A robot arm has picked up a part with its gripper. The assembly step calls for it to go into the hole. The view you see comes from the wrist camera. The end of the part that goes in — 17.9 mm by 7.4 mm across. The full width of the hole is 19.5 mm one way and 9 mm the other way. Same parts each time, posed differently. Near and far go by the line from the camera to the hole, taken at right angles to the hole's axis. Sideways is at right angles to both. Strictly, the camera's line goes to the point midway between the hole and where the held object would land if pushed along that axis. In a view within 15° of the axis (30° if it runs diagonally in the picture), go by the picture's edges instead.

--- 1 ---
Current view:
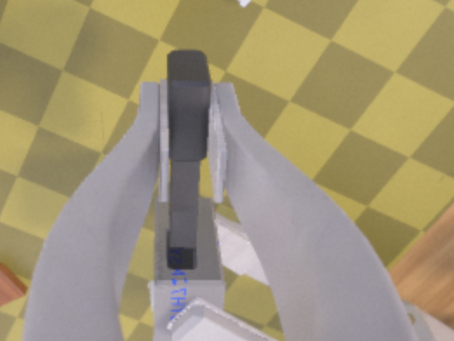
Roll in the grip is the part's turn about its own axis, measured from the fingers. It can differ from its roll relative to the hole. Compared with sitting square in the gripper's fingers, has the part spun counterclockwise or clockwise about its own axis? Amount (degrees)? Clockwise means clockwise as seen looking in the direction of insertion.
0 deg

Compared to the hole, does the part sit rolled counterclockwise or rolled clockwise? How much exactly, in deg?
0 deg
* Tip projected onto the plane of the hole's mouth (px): [181, 246]

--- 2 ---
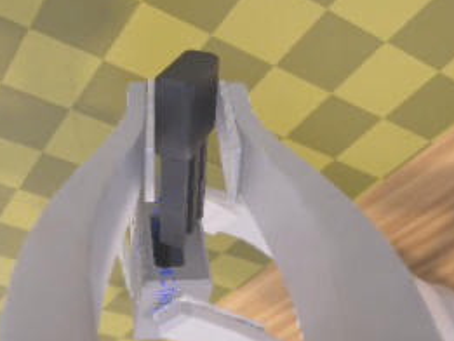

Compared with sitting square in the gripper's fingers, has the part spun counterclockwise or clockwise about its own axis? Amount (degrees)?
24 deg clockwise

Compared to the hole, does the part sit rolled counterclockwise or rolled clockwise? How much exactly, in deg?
30 deg clockwise
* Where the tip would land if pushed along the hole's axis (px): [181, 233]

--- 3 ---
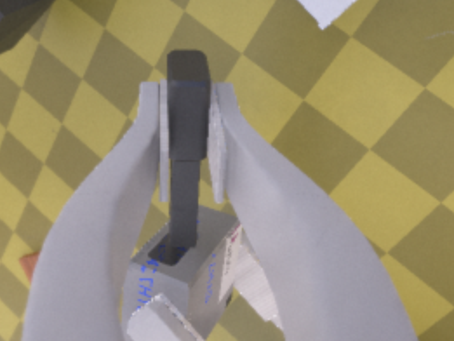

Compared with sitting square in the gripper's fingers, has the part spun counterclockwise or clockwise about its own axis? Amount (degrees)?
0 deg

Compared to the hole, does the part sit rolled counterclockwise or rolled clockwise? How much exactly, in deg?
28 deg counterclockwise
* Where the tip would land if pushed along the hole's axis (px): [180, 238]

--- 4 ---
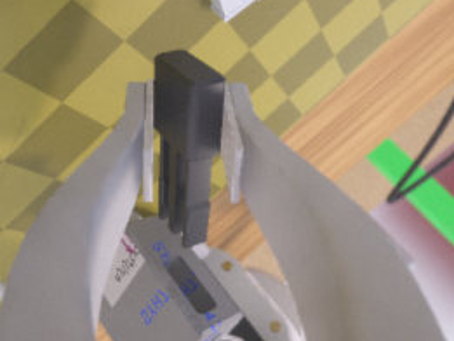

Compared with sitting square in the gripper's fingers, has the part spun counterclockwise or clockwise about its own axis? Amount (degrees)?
27 deg counterclockwise

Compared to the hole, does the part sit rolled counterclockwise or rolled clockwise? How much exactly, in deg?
13 deg clockwise
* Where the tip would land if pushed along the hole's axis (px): [166, 250]

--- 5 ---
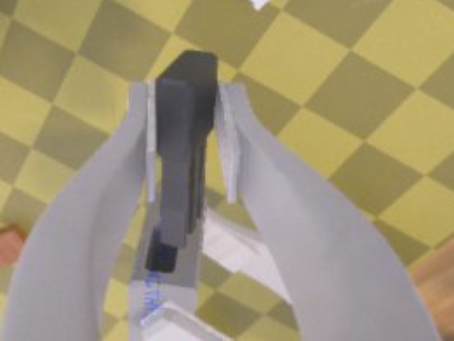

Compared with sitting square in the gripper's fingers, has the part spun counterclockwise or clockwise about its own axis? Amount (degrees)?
22 deg clockwise

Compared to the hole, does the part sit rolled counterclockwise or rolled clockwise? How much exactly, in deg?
14 deg clockwise
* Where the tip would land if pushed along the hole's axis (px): [180, 250]

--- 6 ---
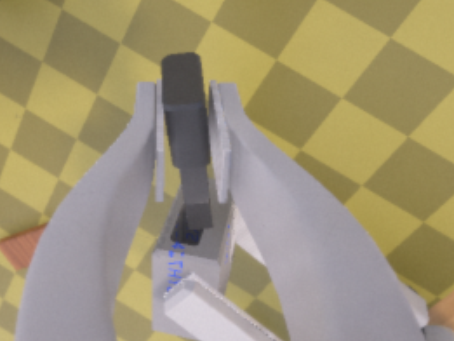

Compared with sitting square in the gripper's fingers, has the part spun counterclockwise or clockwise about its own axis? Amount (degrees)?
1 deg counterclockwise

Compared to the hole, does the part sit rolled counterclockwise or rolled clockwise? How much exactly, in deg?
15 deg counterclockwise
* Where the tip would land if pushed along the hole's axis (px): [198, 214]

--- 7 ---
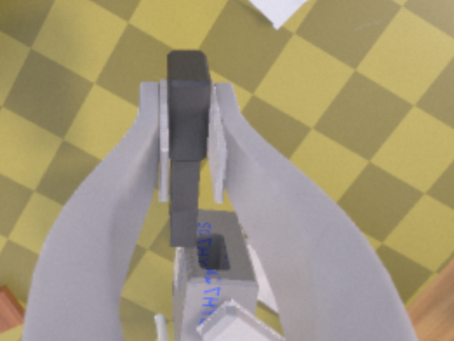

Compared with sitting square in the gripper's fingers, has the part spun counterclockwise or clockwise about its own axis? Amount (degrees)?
0 deg

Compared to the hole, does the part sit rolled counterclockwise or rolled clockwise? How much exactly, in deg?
0 deg
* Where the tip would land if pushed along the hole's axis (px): [179, 247]
